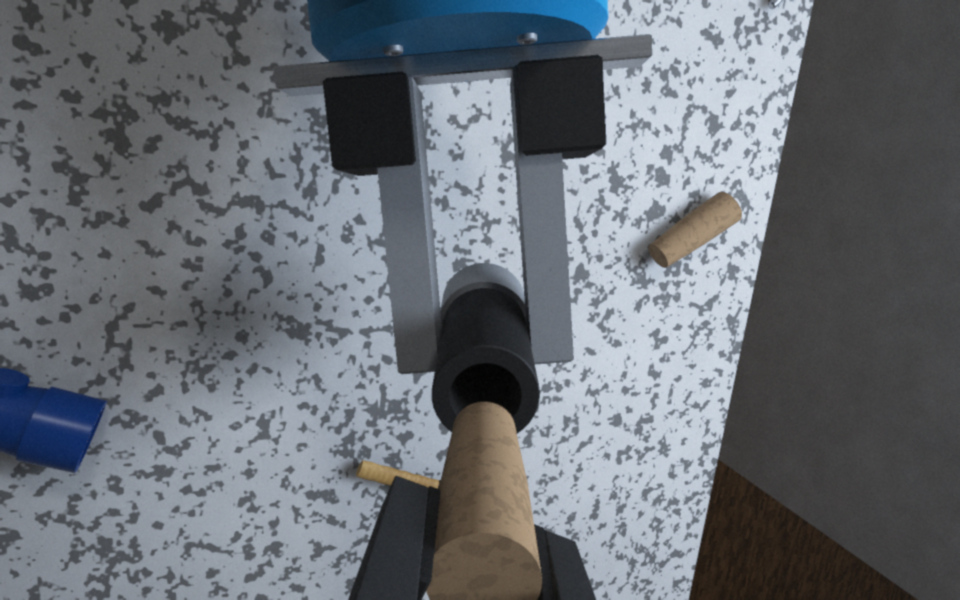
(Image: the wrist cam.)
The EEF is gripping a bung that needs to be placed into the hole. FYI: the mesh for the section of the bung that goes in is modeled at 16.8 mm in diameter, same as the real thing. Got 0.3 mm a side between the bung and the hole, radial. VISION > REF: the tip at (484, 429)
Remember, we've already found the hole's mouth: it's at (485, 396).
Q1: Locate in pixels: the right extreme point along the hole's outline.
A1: (521, 395)
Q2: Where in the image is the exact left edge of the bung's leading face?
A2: (453, 430)
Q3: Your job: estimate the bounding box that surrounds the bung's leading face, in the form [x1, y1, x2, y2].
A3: [453, 402, 515, 456]
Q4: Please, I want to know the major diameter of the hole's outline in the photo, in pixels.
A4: 72 px
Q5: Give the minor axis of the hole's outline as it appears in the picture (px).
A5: 65 px
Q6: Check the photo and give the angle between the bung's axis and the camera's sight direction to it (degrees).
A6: 30°
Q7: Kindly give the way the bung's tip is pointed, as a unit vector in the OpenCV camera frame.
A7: [0.01, -0.31, 0.95]
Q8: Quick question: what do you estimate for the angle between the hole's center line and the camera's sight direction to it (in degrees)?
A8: 27°
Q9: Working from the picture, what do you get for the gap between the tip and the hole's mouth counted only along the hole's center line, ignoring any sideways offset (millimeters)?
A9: 12.0 mm
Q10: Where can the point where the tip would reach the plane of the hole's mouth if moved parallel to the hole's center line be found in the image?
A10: (483, 404)
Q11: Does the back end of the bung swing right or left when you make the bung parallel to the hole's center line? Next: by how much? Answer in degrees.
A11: Right, 1°
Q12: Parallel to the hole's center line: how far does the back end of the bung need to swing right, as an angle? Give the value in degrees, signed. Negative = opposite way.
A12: 1
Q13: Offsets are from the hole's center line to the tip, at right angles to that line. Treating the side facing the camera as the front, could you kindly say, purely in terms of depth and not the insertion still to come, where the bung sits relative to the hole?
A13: Behind it
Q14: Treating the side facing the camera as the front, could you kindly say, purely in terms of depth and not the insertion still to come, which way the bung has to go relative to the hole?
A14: Toward the front
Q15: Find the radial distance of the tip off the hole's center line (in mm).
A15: 2.2 mm
